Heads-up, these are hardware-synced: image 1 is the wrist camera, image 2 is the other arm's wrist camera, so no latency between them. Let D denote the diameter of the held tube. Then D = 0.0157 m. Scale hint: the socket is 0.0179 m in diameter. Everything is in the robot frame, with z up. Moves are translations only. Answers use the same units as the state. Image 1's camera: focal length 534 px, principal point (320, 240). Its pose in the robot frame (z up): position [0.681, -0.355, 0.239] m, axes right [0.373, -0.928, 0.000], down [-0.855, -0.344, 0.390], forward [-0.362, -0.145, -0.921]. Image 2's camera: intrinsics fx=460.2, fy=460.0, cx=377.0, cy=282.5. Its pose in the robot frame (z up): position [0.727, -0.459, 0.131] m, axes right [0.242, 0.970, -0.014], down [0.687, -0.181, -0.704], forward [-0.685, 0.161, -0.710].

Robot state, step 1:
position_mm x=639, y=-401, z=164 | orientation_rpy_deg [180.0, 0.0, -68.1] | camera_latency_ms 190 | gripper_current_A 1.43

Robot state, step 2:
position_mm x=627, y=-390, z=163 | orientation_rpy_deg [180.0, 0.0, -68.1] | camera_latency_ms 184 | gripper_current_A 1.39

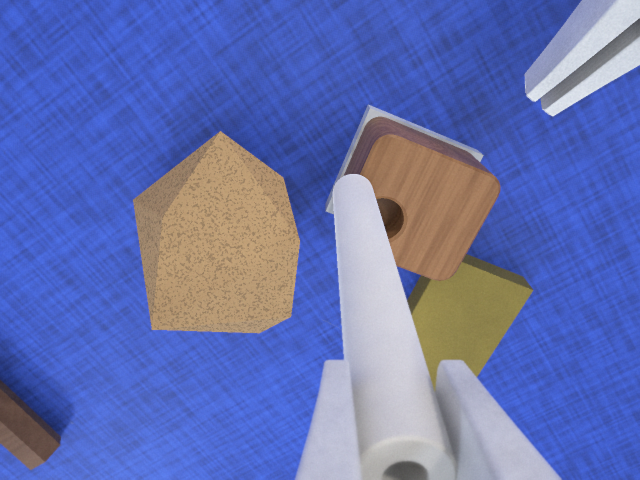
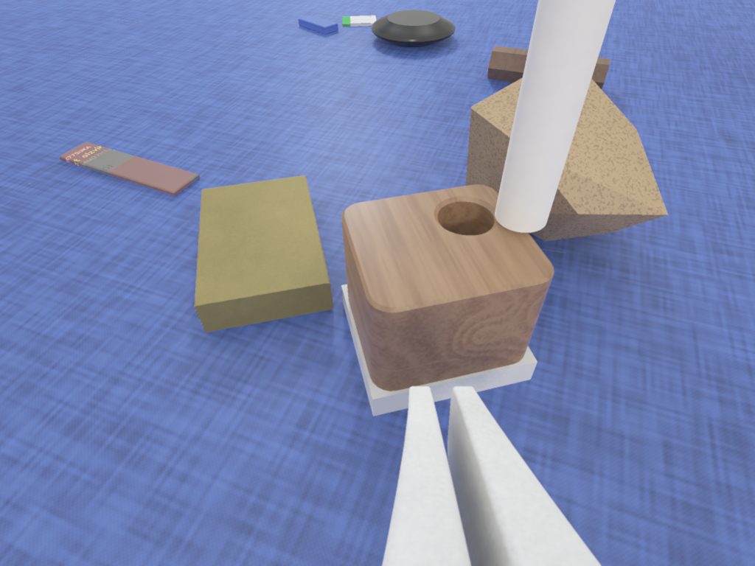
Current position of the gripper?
x=627, y=-390, z=163
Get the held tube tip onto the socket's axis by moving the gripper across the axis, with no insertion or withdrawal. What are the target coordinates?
x=621, y=-405, z=163
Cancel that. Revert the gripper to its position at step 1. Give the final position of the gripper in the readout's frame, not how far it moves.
x=639, y=-401, z=164
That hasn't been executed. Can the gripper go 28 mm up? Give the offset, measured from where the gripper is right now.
x=0, y=0, z=28
